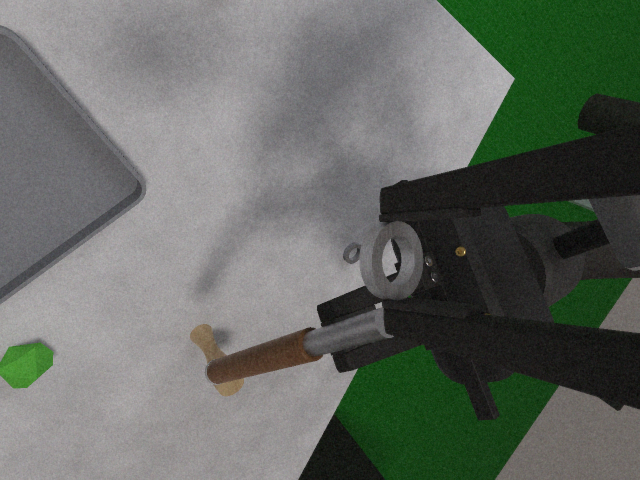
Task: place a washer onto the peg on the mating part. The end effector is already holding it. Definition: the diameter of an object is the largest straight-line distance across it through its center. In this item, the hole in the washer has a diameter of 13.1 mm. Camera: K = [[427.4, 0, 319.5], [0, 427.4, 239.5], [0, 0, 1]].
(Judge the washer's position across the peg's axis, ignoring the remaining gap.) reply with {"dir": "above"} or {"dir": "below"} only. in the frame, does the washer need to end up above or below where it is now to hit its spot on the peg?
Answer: {"dir": "below"}
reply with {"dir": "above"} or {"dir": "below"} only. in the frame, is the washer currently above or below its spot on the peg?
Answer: {"dir": "above"}
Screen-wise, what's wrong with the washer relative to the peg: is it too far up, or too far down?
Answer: It's too far up on the screen.
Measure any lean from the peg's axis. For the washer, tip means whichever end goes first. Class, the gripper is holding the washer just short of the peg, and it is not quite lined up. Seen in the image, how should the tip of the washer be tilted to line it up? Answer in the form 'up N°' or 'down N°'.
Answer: down 19.1°
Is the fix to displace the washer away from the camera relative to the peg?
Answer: Yes
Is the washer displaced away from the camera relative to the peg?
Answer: No
